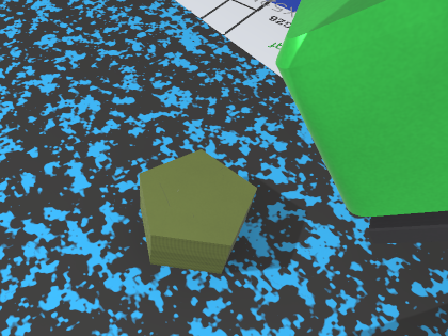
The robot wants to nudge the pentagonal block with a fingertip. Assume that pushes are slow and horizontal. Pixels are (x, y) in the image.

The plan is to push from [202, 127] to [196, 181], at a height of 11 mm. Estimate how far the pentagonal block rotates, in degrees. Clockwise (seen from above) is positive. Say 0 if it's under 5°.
0
